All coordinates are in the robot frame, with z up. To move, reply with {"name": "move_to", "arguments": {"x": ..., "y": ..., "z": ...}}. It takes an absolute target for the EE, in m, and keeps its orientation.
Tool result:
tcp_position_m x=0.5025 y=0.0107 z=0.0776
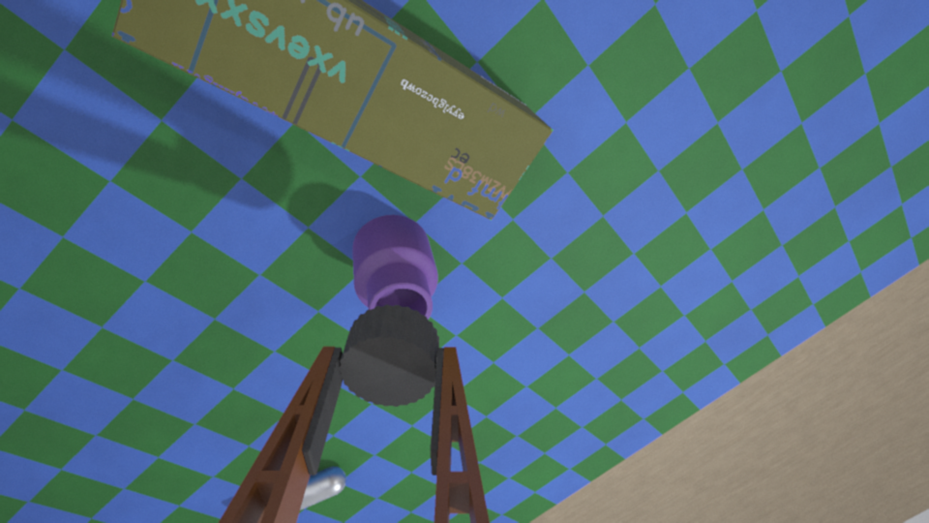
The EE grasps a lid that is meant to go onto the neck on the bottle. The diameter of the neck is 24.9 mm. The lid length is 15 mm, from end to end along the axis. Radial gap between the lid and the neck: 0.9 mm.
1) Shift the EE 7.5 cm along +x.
{"name": "move_to", "arguments": {"x": 0.5775, "y": 0.0107, "z": 0.0776}}
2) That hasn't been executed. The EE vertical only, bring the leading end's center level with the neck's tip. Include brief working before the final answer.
Now at x=0.5025 y=0.0107 z=0.0776
Move by x=0.0000 y=0.0000 z=-0.0233
x: 0.5025 + 0.0000 = 0.5025
y: 0.0107 + 0.0000 = 0.0107
z: 0.0776 - 0.0233 = 0.0543
Answer: {"name": "move_to", "arguments": {"x": 0.5025, "y": 0.0107, "z": 0.0543}}
